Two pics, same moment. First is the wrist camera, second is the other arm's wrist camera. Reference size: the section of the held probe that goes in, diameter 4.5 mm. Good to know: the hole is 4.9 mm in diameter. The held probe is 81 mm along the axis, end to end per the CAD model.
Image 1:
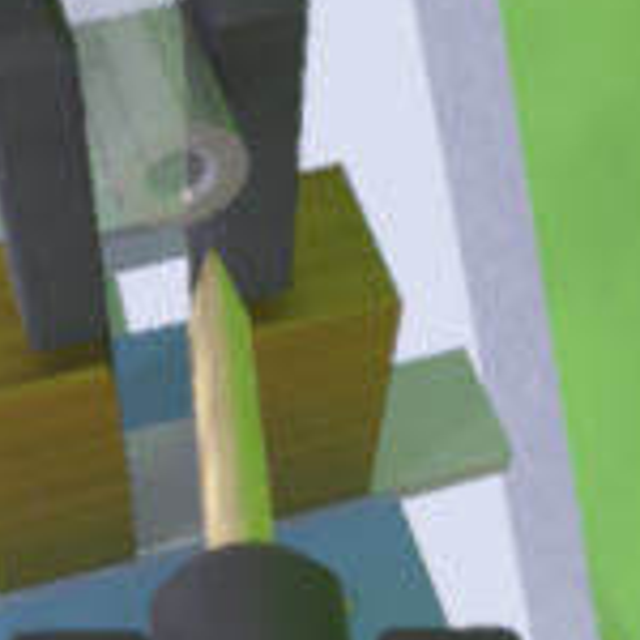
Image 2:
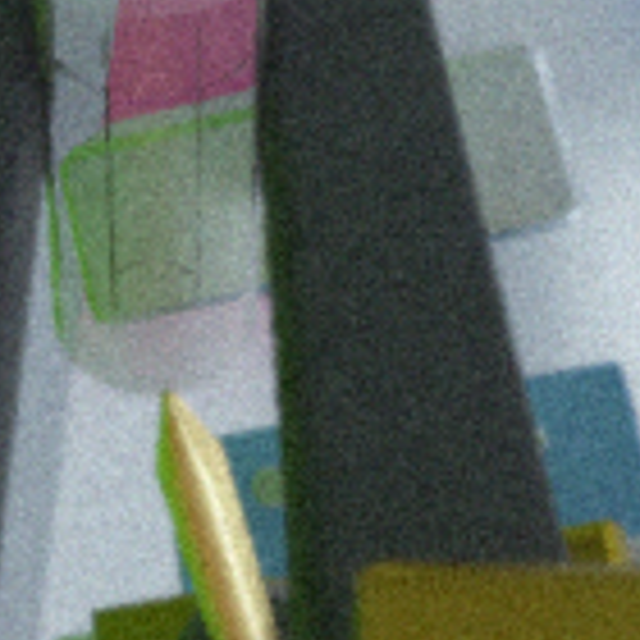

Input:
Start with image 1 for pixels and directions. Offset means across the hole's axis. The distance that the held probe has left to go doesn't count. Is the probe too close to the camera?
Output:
Yes.
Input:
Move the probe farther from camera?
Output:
Yes
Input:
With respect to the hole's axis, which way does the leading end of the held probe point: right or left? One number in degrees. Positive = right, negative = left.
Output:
12
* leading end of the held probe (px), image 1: x=211, y=253
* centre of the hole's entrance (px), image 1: x=181, y=177
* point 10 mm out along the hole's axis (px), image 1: x=215, y=264
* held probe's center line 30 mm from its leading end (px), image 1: x=246, y=602
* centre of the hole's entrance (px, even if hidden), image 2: x=154, y=304
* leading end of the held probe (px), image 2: x=166, y=392
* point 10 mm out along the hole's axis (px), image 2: x=156, y=420
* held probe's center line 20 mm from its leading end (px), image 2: x=228, y=586
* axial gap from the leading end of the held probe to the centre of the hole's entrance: 11.3 mm
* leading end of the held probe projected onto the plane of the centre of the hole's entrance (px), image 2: x=165, y=263
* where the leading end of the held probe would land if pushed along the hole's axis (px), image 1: x=172, y=153
